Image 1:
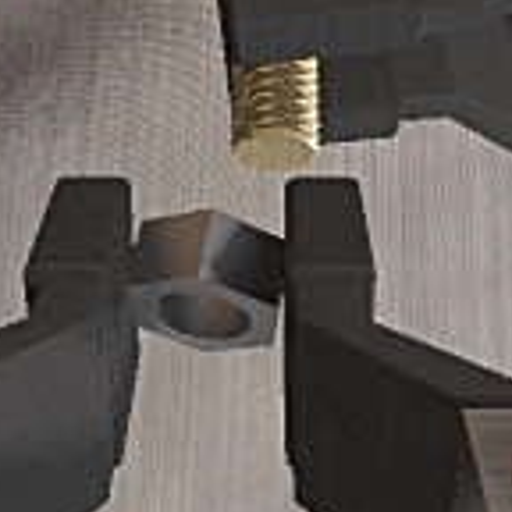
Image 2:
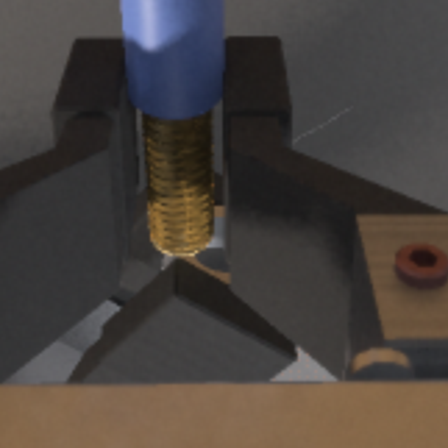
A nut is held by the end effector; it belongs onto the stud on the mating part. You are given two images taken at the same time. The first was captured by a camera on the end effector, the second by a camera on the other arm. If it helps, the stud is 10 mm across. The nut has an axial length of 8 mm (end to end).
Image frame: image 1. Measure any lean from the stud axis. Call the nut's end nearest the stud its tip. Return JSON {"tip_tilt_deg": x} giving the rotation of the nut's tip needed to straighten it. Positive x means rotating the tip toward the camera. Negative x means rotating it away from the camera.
{"tip_tilt_deg": 8}

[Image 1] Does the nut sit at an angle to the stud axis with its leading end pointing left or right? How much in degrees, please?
right, 9 degrees

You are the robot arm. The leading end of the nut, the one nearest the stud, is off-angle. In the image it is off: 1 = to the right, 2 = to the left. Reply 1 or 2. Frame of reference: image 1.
1

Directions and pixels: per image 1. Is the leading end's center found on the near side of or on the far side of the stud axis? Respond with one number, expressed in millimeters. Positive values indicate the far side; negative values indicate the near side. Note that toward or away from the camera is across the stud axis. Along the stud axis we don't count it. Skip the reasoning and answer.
6.3

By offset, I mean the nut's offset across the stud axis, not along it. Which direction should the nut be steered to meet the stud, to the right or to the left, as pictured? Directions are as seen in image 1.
It should be steered to the right.

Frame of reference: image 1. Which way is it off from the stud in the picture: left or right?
Left
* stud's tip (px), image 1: x=274, y=153
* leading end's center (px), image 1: x=215, y=249
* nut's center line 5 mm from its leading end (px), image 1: x=207, y=288
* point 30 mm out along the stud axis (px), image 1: x=276, y=422
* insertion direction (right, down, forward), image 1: [0.00, -0.92, 0.39]
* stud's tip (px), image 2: x=182, y=233
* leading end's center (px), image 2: x=223, y=243
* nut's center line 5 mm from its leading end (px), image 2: x=219, y=261
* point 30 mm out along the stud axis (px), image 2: x=187, y=361
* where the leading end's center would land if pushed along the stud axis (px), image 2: x=222, y=203
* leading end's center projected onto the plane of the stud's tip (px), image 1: x=216, y=177
